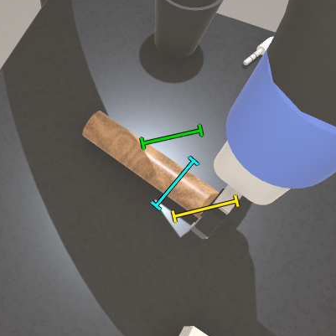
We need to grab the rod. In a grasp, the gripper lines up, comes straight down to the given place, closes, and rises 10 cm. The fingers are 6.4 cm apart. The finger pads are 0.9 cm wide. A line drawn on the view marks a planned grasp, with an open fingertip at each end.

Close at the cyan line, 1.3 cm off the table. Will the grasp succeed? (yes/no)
yes
